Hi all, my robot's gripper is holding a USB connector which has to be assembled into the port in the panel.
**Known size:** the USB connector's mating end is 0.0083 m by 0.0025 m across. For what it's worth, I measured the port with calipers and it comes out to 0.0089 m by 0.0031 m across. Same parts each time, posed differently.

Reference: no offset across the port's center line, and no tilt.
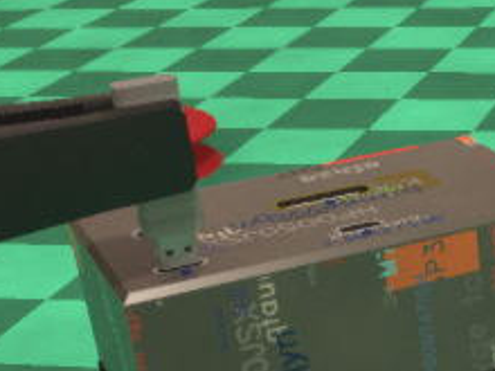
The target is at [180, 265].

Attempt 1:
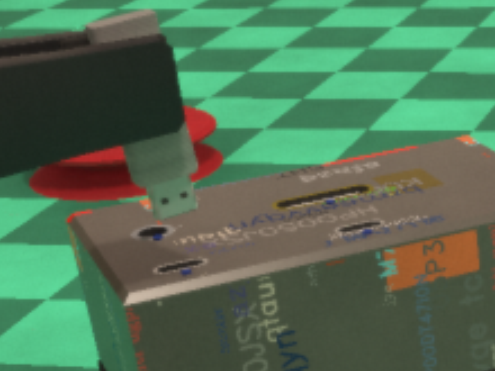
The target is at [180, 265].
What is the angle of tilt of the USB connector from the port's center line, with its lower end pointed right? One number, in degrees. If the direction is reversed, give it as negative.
5

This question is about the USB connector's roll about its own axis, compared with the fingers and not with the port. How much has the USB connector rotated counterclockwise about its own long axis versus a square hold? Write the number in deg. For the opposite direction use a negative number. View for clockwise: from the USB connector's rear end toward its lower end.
0

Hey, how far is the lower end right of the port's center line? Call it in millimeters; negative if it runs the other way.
1.2

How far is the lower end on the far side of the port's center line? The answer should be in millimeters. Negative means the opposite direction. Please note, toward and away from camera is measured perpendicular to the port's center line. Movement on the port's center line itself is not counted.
-8.2

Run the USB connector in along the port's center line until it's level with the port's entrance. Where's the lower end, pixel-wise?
[190, 280]
